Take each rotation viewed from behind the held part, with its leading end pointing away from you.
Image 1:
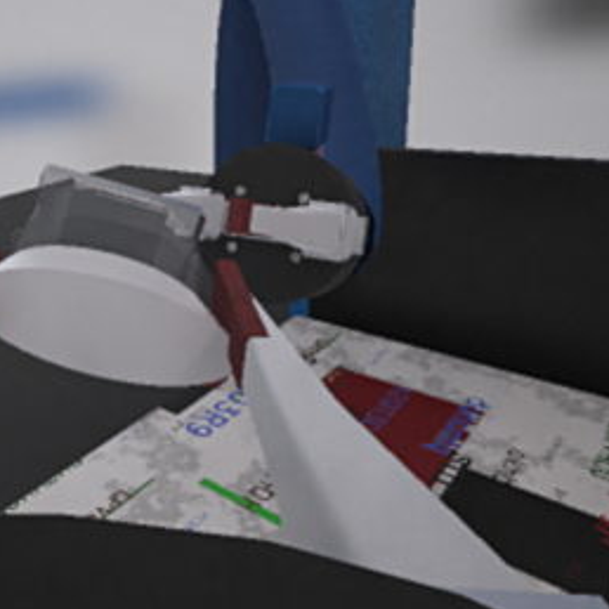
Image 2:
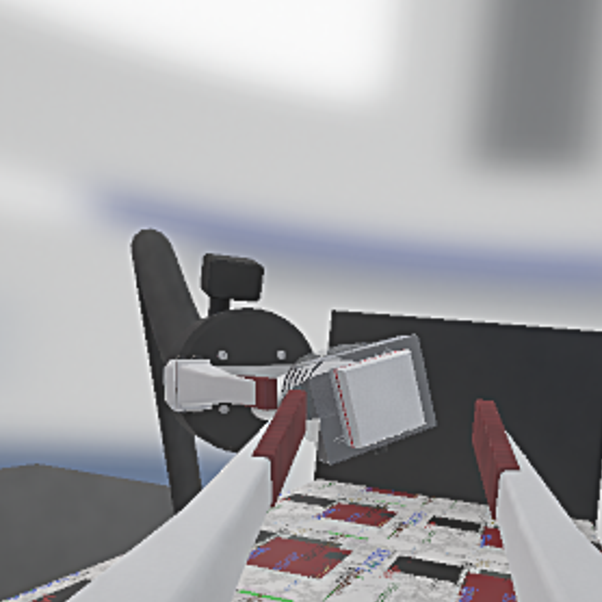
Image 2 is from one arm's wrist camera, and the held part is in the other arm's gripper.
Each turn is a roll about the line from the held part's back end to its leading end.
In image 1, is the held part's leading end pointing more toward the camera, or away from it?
away
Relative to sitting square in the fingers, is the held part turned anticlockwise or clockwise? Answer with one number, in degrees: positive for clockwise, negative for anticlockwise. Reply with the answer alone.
+13.3
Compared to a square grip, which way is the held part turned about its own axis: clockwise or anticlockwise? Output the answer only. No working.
clockwise
